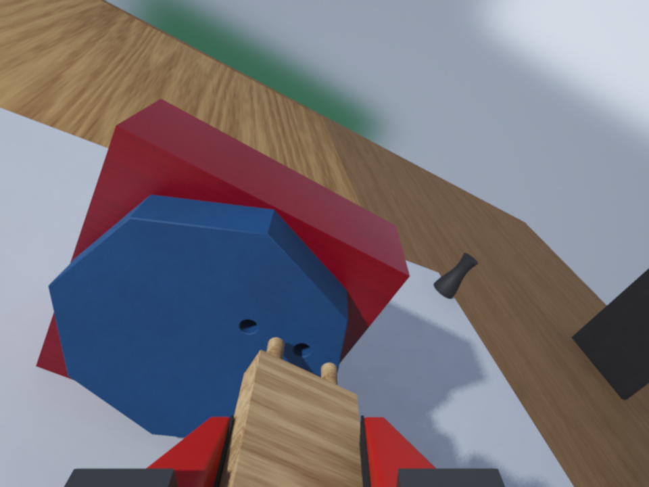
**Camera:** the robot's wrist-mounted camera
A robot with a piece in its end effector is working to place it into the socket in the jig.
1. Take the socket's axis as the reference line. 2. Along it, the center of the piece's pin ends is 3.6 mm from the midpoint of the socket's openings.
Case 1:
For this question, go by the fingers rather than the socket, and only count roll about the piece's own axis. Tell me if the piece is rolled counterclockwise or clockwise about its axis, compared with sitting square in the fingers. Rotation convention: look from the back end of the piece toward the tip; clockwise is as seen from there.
clockwise

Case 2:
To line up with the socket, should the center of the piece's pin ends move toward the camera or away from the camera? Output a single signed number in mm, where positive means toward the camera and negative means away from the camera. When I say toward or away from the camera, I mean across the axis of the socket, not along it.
+2.2

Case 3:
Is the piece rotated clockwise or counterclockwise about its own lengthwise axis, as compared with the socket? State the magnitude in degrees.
clockwise, 1°

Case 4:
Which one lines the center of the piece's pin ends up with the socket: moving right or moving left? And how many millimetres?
left, 9.1 mm

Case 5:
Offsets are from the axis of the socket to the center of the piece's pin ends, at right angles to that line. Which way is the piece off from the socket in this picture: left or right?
right

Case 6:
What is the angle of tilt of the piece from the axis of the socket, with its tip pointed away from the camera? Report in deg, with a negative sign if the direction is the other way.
+4

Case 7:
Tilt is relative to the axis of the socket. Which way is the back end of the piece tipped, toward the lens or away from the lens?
Toward the lens

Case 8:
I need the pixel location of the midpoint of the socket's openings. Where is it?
(275, 338)

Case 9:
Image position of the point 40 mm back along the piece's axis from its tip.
(295, 473)

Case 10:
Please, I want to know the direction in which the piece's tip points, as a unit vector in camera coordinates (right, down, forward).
[0.00, -0.43, 0.90]

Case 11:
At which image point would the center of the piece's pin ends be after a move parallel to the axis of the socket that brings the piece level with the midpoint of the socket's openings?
(303, 347)
